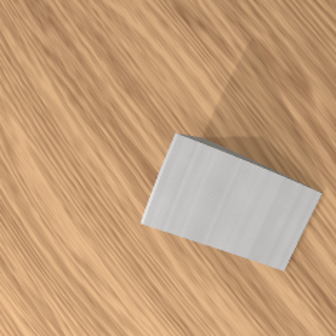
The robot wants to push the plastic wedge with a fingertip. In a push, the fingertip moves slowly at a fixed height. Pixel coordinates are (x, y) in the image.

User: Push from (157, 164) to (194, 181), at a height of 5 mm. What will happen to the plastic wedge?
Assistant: It slides along with almost no turn.
